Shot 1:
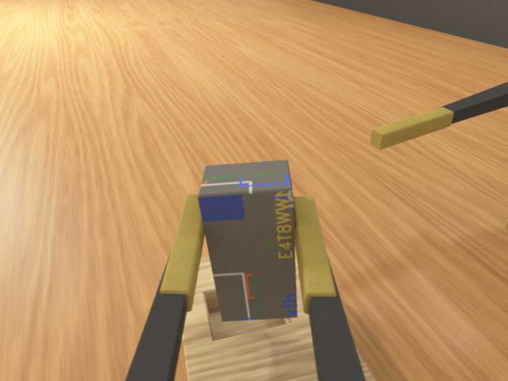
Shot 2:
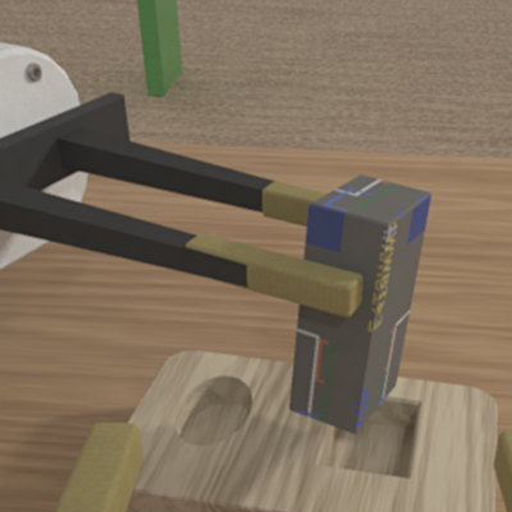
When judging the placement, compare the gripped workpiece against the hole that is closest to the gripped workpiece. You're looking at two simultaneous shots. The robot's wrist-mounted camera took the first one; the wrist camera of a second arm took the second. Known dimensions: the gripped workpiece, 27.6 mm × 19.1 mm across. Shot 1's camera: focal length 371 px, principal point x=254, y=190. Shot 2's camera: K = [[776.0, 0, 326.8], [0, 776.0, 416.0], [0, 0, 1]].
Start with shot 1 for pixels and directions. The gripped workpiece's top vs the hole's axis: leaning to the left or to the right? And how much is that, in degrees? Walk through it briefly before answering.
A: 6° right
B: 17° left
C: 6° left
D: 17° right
Tip at x=259, y=300
50 mm back along its center line: x=247, y=190
If it were straight, that would be at x=264, y=193
The difference has a component of 17.3 px to the left
At about 3.18 px/mm, that's 17.3 / 3.18 = 5.4 mm
Its top leans asin(5.4 / 50) = 6° that way, so its tip points to the right
Answer: C
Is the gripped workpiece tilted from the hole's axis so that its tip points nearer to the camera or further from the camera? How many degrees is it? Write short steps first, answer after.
If it were straight, the gripped workpiece would be seen about 40° from end-on
It's seen about 42° from end-on
Its top leans 42 - 40 = 2° further from the camera, so its tip points nearer to the camera
Answer: 2° nearer
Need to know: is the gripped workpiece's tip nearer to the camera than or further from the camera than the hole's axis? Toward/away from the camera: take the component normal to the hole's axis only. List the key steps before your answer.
Shot 1: tip at x=259, y=300, hole at x=247, y=306
Shot 2: tip at x=344, y=398, hole at x=371, y=431
Let g be the gap along the axis, d the offset away from shot 1's camera, and s the offset to the right in shot 1
s ≈ 4.9 mm
In shot 1 it looks 2.4 mm out along the axis: 0.63 g + 0.78 d - 0.02 s = 2.4
In shot 2 it looks 8.0 mm out along the axis: 0.77 g - 0.24 d - 0.6 s = 8.0
Solving: g = 12.1 mm, d = -6.6 mm
Answer: Nearer
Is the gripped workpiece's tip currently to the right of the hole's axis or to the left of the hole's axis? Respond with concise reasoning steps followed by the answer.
Tip at x=259, y=300, hole at x=247, y=306
Gap along the axis ≈ 12.3 mm
Pushed straight in, it lands at x=258, y=320
Its miss has a component of 12.0 px to the right
Scale that way ≈ 2.42 px/mm
Offset = 12.0 / 2.42 = 5.0 mm
Answer: Right
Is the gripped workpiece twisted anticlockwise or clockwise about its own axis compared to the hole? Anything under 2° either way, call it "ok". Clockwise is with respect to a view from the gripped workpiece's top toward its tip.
Clockwise
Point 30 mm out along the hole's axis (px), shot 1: x=247, y=254
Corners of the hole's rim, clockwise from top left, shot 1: x=204, y=292, x=274, y=279, x=292, y=321, x=214, y=339
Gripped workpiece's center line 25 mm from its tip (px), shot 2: x=356, y=315
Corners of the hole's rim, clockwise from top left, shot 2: x=339, y=391, x=418, y=402, x=407, y=476, x=319, y=463
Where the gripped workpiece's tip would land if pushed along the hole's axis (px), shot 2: x=342, y=433
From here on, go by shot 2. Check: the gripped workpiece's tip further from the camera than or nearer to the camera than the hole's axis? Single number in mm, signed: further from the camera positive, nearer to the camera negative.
-1.9
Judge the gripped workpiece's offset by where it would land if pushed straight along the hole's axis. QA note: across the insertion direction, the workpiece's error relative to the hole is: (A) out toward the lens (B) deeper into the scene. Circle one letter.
A
